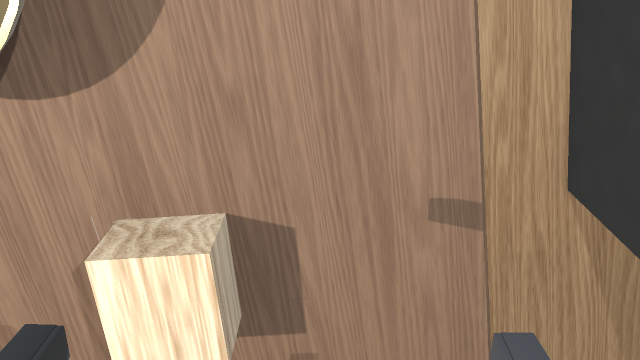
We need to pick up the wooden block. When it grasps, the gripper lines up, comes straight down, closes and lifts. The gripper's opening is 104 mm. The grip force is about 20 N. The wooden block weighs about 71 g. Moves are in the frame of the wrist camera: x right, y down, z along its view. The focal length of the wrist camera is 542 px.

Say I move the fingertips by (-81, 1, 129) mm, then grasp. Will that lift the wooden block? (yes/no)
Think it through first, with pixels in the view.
Open fingertips: (24, 263) and (239, 267)
Their height above the table: 8 mm
Way in: clear.
The fingers overlap it by 30 mm from their tips.
Width at the pads: 53 mm
Once gripped, the pads press on it about 5° from head-on.
Weight: about 71 g
Center of mass: (171, 290), 7 mm horizontally from the middle of where it's gripped
The pads can hold that.
Answer: yes
